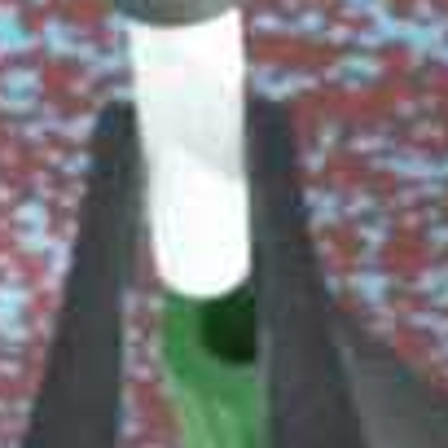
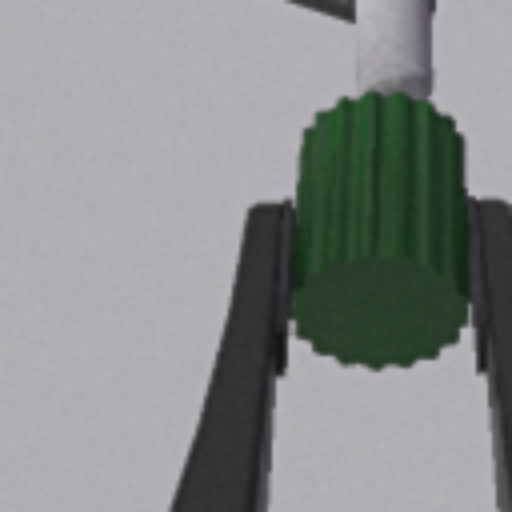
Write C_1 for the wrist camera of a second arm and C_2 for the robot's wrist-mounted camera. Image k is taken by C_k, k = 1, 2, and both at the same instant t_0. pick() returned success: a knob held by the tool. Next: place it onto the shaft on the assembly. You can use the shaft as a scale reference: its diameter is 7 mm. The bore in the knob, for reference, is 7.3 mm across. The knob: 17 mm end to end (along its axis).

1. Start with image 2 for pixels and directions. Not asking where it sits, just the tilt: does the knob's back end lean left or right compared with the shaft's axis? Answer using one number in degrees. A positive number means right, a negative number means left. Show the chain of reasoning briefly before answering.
Leading end at [383, 149]
10 mm back along its center line: [380, 242]
If it were straight, that would be at [384, 249]
The difference has a component of 3.2 px left
At about 12.41 px/mm, that's 3.2 / 12.41 = 0.3 mm
Its back end leans asin(0.3 / 10) = 2° that way, so its leading end points right
Final answer: -2

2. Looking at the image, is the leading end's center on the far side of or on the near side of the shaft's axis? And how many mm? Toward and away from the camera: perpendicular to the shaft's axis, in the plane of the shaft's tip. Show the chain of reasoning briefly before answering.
Image 2: leading end at [383, 149], shaft at [395, 95]
Image 1: leading end at [242, 322], shaft at [203, 258]
Let g be the gap along the axis, d the offset away from image 2's camera, and s the offset to the right in image 2
s ≈ -1.1 mm
In image 2 it looks 4.5 mm out along the axis: 0.77 g + 0.64 d = 4.5
In image 1 it looks 2.6 mm across the axis (right is positive): -0.98 d + 0.18 s = 2.6
Solving: g = 8.2 mm, d = -2.9 mm
Final answer: near side, 2.9 mm

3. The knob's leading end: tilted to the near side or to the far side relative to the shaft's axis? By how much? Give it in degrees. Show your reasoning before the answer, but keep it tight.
Leading end at [383, 149]
10 mm back along its center line: [380, 242]
If it were straight, that would be at [384, 249]
The difference has a component of 6.9 px to the near side
At about 7.31 px/mm, that's 6.9 / 7.31 = 0.9 mm
Its back end leans asin(0.9 / 10) = 5° that way, so its leading end points to the far side
Final answer: far side, 5°
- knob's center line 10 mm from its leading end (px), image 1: [255, 379]
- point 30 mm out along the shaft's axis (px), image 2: [400, 399]
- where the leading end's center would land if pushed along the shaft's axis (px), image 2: [382, 74]
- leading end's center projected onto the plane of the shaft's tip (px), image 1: [239, 274]

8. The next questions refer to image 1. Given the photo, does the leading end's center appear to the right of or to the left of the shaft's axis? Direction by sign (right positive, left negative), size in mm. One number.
2.7

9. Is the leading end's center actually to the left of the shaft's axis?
no

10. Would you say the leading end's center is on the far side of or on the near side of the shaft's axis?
near side

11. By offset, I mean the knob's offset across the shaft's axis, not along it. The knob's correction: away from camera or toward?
Away from the camera.
